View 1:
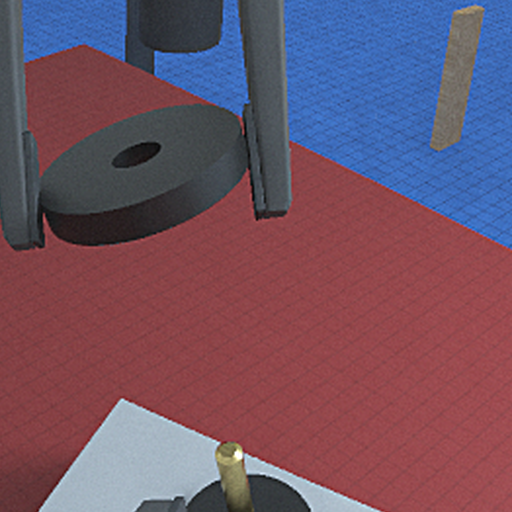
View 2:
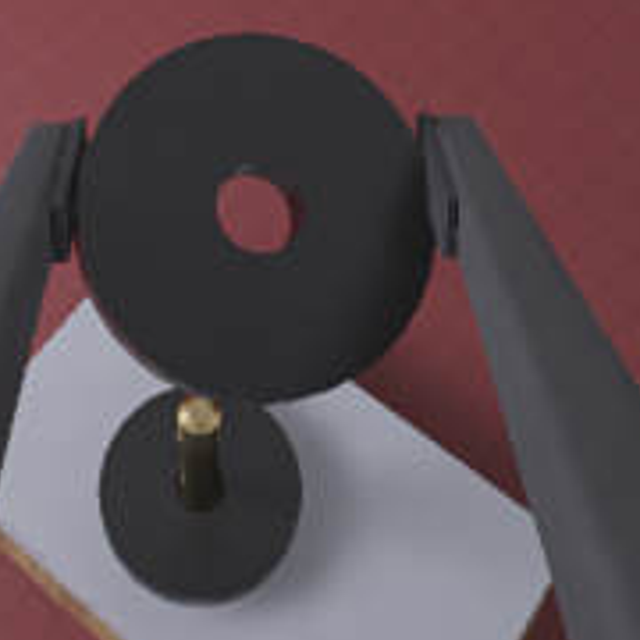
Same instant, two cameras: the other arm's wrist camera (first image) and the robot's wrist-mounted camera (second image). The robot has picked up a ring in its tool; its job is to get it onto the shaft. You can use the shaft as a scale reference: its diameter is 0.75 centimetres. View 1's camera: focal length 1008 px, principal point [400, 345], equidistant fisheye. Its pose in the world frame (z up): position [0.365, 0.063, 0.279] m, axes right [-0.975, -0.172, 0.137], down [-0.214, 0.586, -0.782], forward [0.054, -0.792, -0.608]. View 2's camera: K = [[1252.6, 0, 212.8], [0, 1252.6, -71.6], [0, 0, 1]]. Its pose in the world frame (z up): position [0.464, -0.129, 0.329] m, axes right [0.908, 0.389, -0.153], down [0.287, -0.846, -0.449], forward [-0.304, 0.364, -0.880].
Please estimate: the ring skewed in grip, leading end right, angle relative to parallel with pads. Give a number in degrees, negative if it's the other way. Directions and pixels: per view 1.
12
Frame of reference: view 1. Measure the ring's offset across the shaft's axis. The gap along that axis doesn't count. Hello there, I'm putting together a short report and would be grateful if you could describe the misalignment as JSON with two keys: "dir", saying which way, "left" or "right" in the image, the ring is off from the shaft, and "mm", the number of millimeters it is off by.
{"dir": "left", "mm": 6}
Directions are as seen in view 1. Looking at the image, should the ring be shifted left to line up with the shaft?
No
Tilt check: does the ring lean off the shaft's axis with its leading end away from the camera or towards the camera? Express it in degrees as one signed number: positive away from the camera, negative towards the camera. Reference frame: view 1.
-17
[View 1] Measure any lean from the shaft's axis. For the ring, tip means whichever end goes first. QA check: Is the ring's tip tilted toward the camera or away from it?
The tip is tilted 17° toward the camera.
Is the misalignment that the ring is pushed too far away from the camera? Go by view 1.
Yes
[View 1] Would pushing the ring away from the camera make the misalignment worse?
Yes
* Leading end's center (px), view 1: [148, 186]
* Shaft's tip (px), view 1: [227, 450]
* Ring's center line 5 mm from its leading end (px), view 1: [140, 164]
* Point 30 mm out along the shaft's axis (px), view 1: [214, 383]
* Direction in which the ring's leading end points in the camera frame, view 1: [0.19, 0.77, 0.61]
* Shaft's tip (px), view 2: [199, 410]
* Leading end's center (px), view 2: [248, 218]
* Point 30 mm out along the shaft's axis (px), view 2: [199, 349]
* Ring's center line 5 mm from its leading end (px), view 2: [256, 211]
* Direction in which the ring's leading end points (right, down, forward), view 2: [-0.17, 0.39, 0.91]
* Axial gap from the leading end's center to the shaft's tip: 90 mm
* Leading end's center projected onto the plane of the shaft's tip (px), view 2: [234, 447]
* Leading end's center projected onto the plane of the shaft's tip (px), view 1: [202, 434]
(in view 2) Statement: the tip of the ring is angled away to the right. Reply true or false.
false
